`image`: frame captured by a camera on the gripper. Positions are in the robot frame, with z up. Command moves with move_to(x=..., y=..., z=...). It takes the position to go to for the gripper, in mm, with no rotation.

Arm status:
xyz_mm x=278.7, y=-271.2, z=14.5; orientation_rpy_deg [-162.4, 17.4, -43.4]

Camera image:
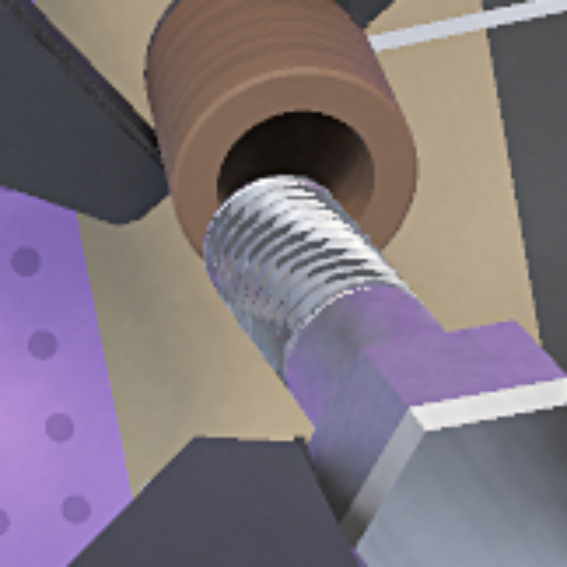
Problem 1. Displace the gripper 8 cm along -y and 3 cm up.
move_to(x=278.7, y=-351.2, z=44.5)
